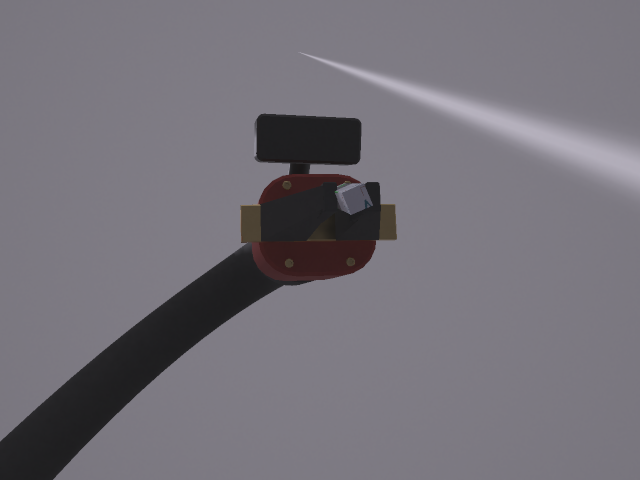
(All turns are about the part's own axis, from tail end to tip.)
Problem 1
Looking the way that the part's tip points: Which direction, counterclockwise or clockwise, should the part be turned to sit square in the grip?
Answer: counterclockwise
